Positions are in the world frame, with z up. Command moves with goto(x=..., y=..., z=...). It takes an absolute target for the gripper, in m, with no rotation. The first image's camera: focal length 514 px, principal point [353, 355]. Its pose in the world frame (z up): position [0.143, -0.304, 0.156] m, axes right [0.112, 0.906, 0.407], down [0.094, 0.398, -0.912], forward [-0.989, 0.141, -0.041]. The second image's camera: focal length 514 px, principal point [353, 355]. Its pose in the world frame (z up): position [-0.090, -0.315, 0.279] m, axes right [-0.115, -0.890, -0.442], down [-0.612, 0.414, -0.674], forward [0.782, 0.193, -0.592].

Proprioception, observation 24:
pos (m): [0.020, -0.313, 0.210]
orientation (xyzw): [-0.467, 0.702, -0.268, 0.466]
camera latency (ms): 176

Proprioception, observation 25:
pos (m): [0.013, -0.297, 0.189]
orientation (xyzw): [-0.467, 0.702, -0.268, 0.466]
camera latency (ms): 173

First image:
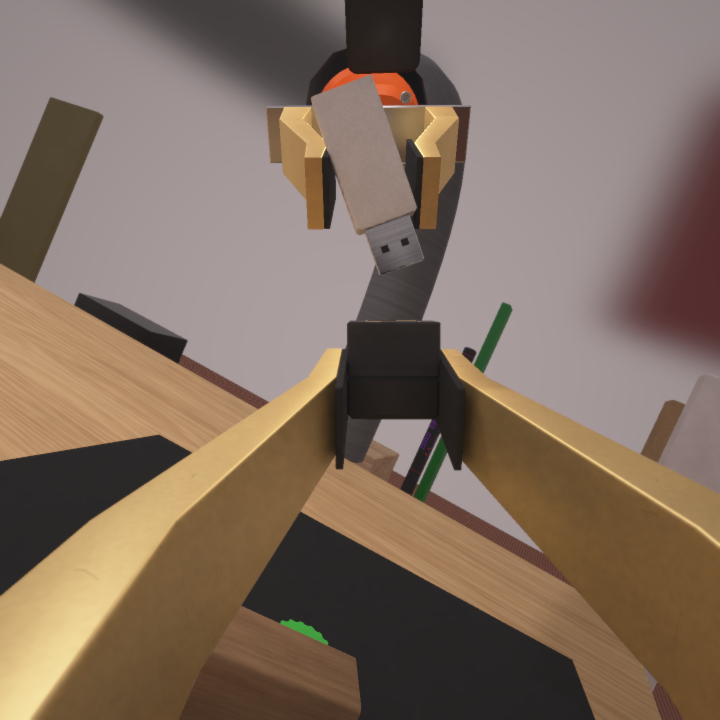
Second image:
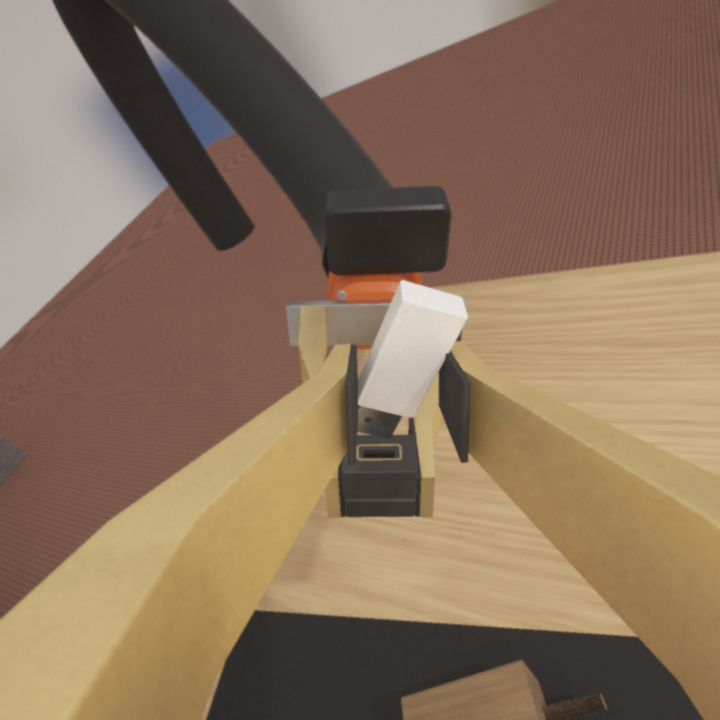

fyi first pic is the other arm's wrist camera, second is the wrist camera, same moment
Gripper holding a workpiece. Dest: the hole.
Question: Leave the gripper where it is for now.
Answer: goto(x=0.013, y=-0.297, z=0.189)
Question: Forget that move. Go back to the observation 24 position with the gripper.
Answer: goto(x=0.020, y=-0.313, z=0.210)
